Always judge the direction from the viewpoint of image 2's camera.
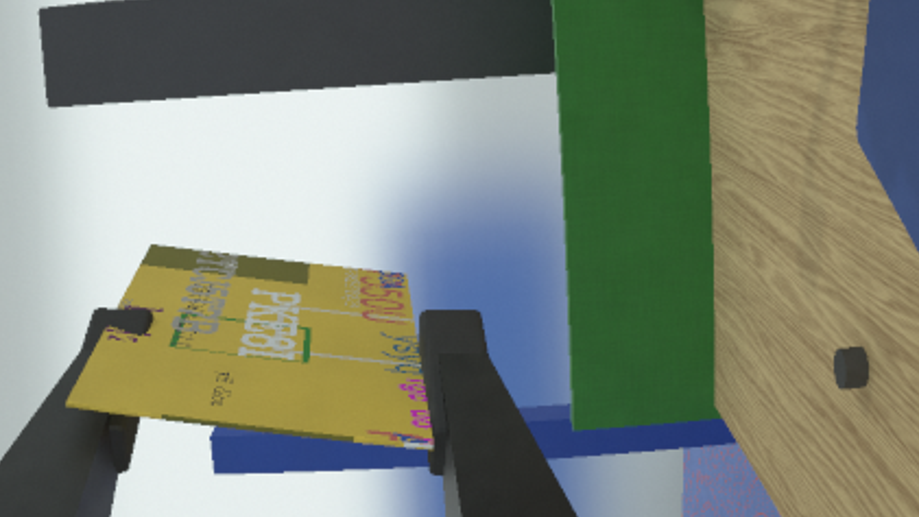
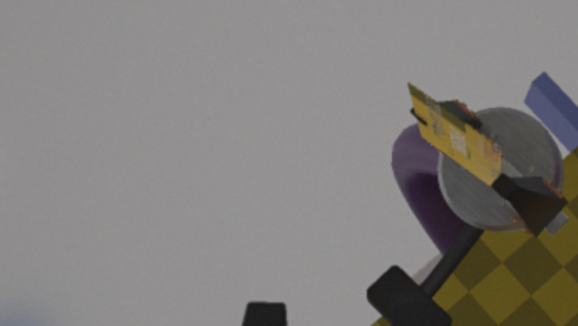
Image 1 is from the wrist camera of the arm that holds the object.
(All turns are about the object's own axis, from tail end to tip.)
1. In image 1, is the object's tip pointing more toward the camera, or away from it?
Away
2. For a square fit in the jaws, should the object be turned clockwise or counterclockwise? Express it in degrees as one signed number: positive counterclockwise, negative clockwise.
-6.7
